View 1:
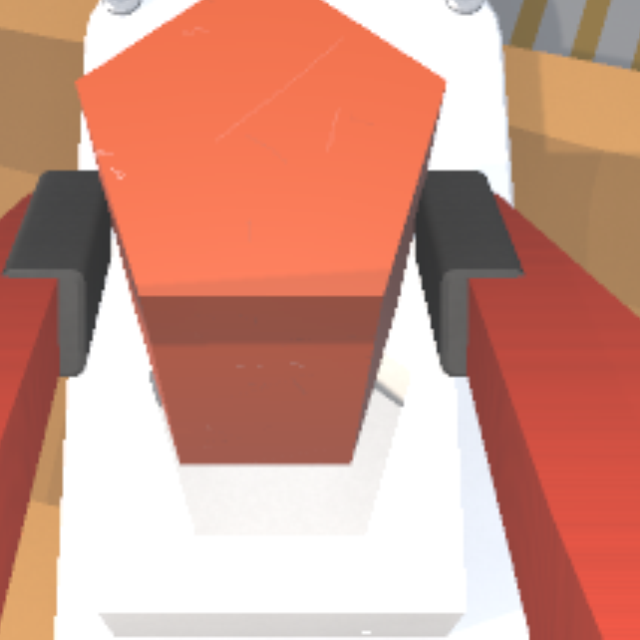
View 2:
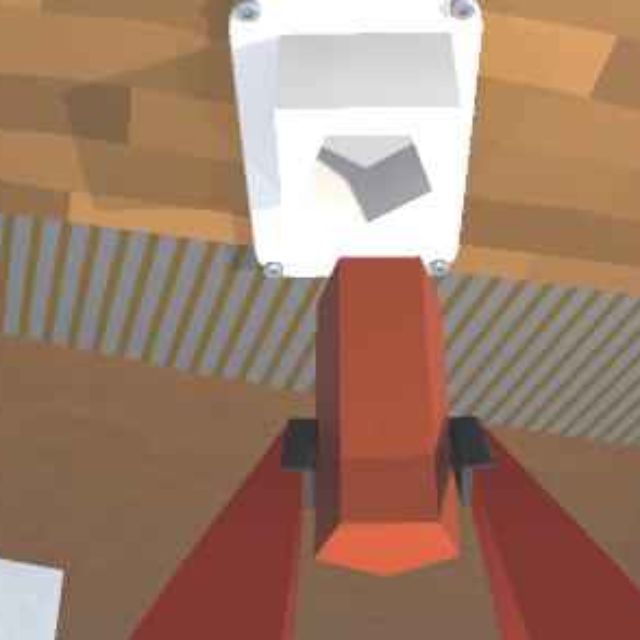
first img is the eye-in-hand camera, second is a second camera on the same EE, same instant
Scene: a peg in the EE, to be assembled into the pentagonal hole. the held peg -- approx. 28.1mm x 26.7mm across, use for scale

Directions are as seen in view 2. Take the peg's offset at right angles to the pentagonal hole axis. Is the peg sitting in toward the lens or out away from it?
in
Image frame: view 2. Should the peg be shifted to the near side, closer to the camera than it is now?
No
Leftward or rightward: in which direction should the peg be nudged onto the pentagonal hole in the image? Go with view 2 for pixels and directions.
Leftward
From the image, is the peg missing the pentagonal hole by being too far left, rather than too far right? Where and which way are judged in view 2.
No
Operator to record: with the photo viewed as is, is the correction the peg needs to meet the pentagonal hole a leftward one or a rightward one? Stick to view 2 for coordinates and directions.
Leftward
